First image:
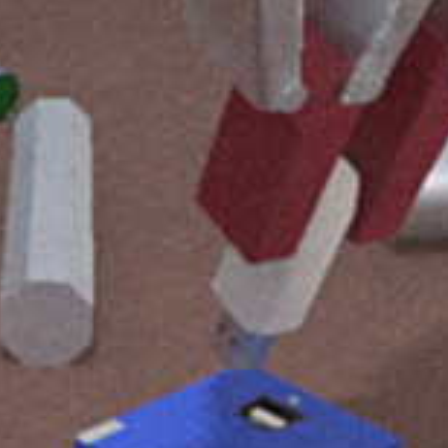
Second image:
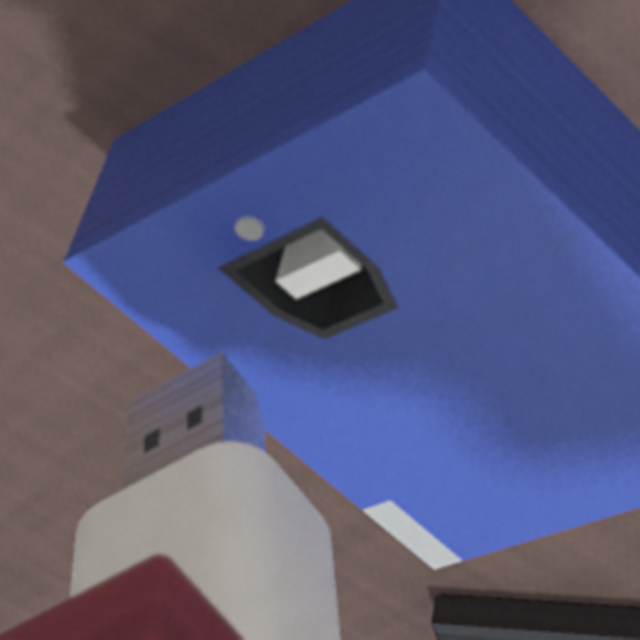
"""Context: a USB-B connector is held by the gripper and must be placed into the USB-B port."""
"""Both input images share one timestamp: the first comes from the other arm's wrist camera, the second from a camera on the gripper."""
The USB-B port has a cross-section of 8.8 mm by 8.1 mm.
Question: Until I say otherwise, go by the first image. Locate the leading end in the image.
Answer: (233, 354)
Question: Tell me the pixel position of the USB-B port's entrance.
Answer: (268, 414)
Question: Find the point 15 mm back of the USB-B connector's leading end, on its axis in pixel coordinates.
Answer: (261, 292)
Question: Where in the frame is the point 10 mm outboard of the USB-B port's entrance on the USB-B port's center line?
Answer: (272, 363)
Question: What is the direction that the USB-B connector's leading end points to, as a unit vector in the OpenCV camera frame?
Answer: [-0.26, 0.78, 0.56]
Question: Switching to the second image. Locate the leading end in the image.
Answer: (203, 408)
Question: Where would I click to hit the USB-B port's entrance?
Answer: (315, 283)
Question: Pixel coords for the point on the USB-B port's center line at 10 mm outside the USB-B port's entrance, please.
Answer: (286, 396)
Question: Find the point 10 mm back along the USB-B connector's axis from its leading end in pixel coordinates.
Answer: (203, 509)
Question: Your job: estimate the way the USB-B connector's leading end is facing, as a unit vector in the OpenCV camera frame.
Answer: [0.00, -0.42, 0.91]
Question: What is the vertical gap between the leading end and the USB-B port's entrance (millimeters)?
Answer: 7.9
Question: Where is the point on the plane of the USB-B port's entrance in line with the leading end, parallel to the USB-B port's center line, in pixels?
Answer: (229, 322)
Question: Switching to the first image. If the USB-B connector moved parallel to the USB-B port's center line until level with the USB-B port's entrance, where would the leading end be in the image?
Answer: (230, 394)
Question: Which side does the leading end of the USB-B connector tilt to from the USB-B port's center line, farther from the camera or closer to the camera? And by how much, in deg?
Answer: 13° farther
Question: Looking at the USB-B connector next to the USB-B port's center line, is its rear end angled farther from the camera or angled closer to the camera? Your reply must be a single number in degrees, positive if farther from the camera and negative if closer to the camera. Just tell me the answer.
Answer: -13
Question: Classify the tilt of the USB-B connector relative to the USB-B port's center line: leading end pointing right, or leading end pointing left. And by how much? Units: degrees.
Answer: 16° left
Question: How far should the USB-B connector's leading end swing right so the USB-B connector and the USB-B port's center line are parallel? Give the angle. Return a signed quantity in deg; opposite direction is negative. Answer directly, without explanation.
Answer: 16
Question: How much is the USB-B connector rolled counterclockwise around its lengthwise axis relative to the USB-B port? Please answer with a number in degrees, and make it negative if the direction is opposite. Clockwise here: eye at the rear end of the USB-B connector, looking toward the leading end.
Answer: -10
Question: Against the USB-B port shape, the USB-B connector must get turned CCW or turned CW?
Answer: CCW
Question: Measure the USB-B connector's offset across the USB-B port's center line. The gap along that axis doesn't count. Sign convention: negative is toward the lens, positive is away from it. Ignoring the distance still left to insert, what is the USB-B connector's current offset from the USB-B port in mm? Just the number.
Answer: 5.7
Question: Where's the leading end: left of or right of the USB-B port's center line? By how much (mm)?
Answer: 6.9 mm left
